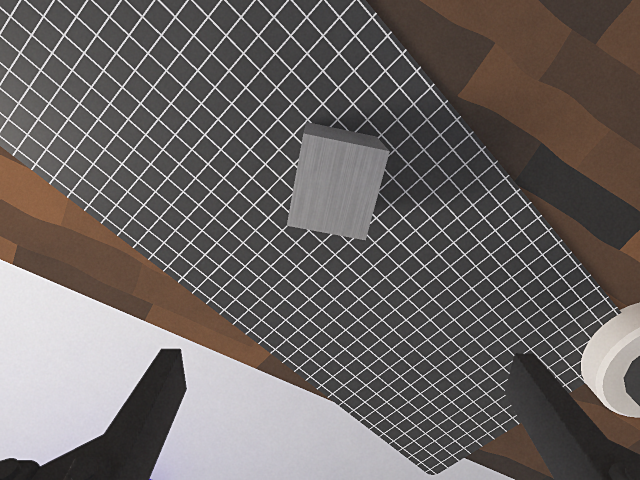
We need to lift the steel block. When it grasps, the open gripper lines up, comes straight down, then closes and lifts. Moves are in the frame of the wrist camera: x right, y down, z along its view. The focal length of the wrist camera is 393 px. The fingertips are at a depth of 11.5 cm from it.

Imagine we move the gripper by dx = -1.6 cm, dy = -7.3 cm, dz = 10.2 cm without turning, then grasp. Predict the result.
It's held firmly, and lifts cleanly.

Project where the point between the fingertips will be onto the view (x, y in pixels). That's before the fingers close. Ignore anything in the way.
[305, 176]

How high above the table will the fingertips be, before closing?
2.0 cm
